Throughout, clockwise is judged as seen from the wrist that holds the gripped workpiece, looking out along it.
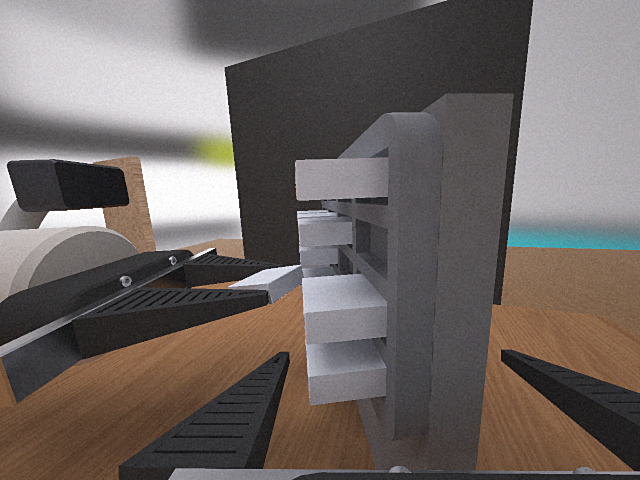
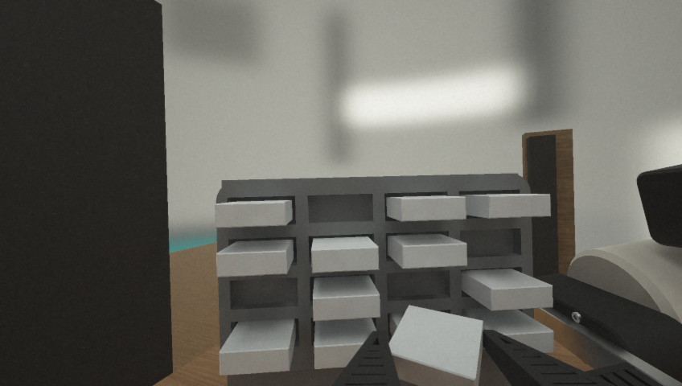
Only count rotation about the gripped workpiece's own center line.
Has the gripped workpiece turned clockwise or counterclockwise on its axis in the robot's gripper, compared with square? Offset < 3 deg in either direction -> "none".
counterclockwise
